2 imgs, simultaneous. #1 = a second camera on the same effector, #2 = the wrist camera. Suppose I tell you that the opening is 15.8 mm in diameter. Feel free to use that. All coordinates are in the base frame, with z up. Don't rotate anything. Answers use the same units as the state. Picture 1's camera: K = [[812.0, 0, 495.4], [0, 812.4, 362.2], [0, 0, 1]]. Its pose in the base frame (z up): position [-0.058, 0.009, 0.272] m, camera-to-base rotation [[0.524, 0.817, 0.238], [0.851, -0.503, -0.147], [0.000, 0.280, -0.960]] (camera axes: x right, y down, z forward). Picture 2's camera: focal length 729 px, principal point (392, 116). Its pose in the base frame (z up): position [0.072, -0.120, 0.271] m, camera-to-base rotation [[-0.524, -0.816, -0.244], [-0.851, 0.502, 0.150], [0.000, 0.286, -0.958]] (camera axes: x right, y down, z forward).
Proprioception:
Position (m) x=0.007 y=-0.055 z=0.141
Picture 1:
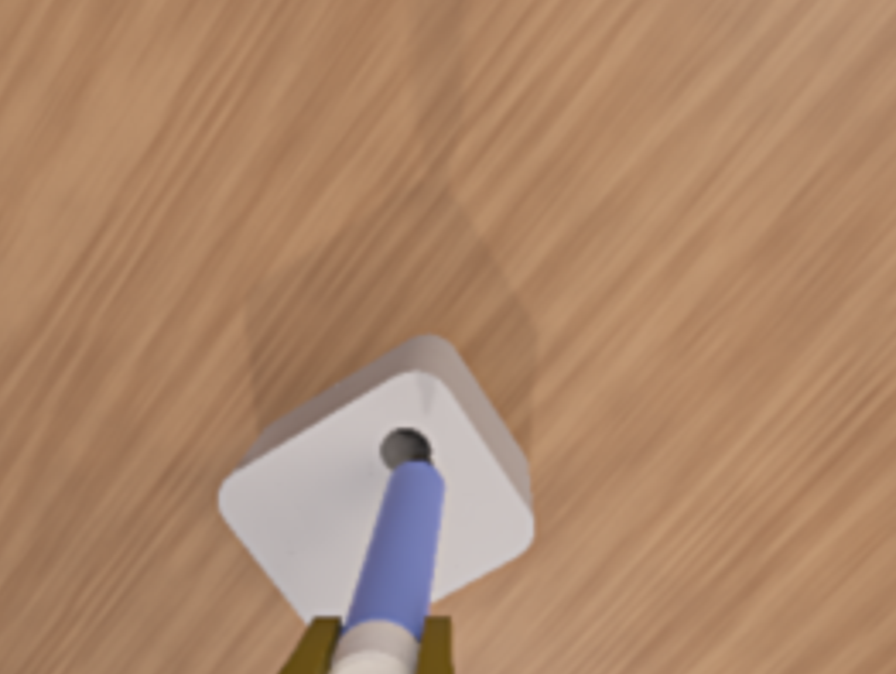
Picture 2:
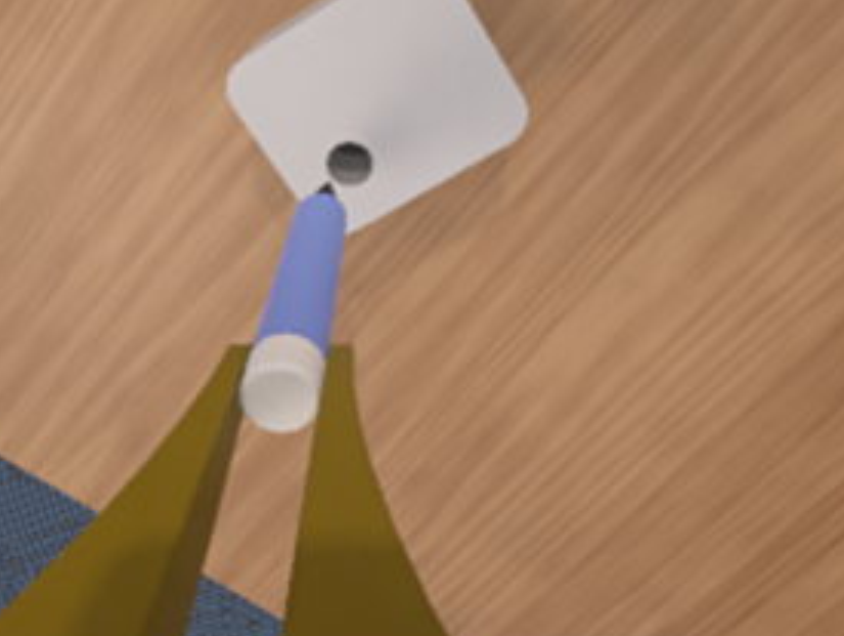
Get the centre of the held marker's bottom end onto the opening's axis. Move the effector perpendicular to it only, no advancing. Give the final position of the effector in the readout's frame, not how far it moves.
x=0.007 y=-0.062 z=0.141
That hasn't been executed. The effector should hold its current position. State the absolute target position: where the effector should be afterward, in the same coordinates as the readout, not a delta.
x=0.007 y=-0.055 z=0.141
